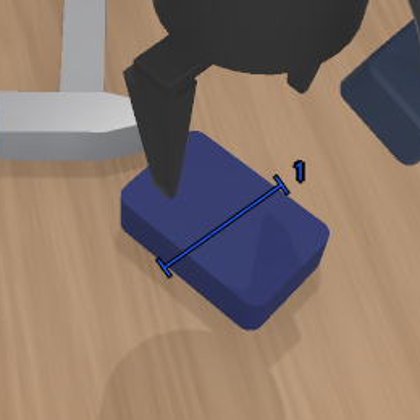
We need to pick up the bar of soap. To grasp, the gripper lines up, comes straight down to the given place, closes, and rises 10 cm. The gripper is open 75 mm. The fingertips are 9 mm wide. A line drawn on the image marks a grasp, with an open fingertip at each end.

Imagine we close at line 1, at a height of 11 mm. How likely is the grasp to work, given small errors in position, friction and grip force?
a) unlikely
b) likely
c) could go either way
b
